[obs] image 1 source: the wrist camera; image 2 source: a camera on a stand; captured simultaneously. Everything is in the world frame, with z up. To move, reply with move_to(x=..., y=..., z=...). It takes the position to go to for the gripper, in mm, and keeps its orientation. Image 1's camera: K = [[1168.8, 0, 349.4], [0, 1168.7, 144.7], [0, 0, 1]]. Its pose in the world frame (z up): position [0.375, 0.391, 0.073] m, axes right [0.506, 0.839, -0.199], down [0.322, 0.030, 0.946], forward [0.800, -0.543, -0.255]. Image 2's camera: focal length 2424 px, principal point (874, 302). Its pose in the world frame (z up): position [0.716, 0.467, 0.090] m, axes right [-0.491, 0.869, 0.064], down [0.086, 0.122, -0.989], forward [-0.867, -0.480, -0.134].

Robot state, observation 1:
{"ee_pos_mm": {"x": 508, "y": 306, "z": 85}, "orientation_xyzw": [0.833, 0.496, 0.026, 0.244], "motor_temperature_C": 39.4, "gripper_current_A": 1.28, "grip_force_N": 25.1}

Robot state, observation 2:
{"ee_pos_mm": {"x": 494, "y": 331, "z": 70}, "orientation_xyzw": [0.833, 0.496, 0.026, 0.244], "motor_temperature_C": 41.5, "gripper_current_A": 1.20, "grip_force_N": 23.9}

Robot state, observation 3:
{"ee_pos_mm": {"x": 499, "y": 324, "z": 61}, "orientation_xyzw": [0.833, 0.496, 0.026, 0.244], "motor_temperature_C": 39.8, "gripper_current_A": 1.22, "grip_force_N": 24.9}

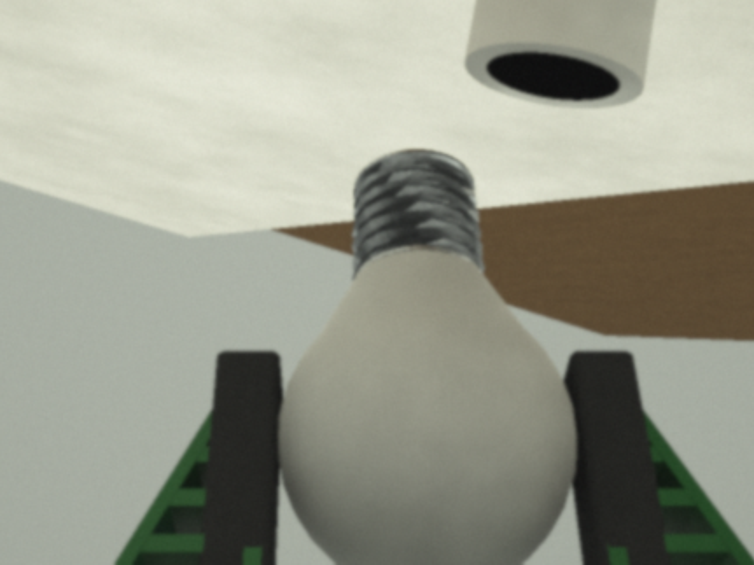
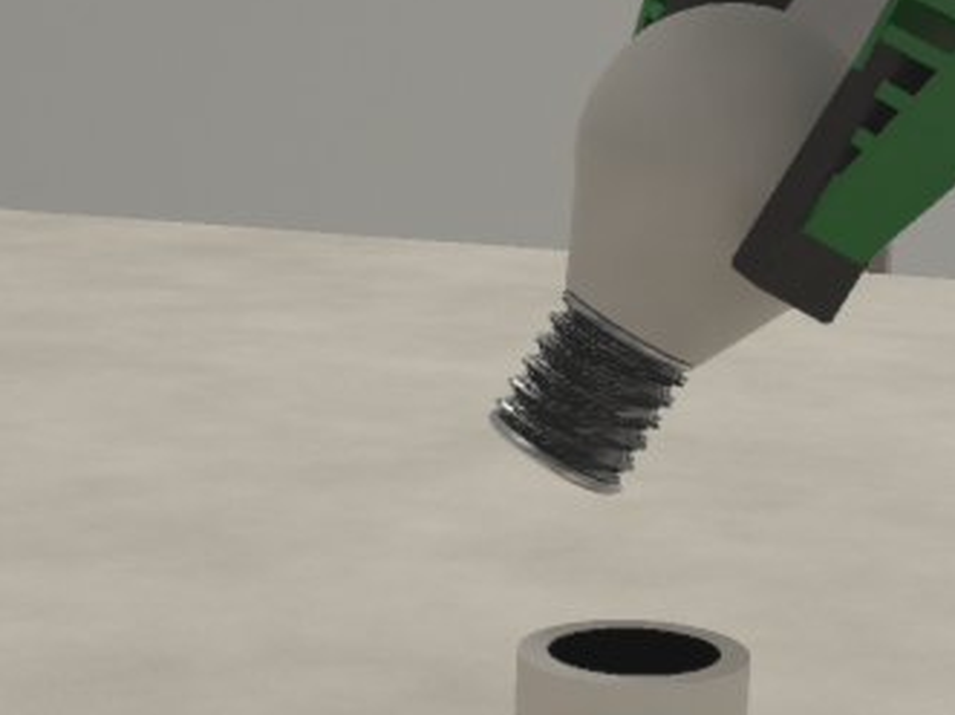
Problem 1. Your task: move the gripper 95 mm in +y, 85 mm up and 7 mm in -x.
move_to(x=492, y=419, z=146)
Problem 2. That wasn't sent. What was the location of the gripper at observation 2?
{"x": 494, "y": 331, "z": 70}
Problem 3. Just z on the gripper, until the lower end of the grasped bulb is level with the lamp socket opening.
move_to(x=499, y=324, z=43)
